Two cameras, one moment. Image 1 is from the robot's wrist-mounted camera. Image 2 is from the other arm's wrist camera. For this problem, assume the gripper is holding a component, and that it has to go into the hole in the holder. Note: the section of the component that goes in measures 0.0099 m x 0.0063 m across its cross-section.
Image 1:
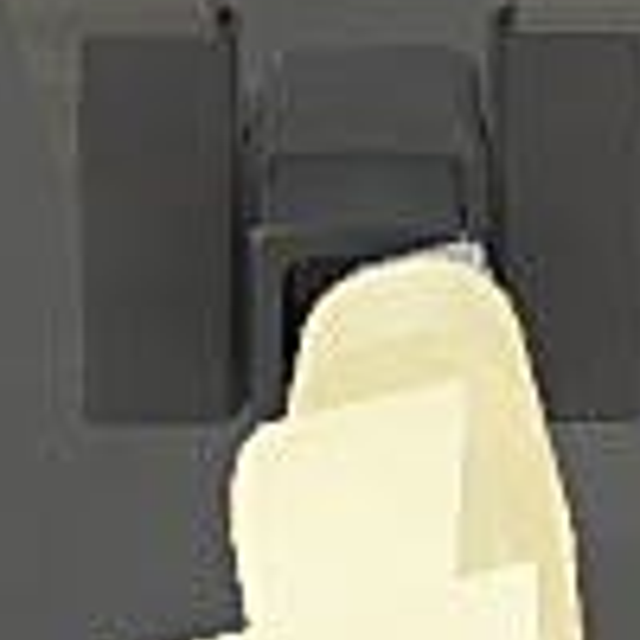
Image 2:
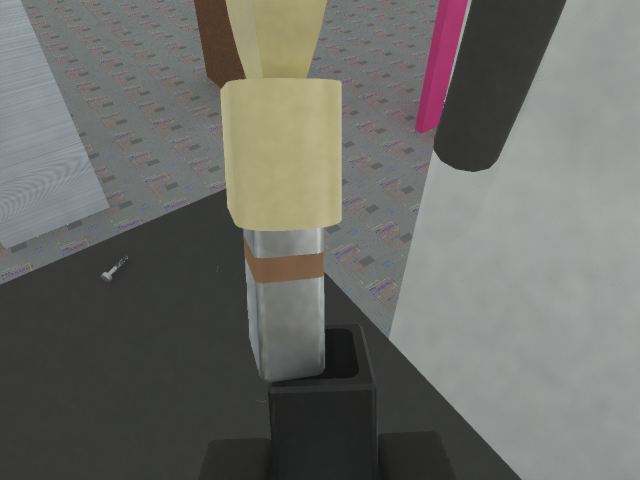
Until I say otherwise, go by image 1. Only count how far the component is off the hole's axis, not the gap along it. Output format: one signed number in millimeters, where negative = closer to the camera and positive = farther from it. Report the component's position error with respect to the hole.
-1.0
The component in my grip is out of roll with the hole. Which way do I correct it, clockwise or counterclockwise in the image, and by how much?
Clockwise, by 14.4°.
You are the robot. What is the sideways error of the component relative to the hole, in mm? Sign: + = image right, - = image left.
+3.7 mm
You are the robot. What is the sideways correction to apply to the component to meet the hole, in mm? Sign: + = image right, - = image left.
-3.7 mm
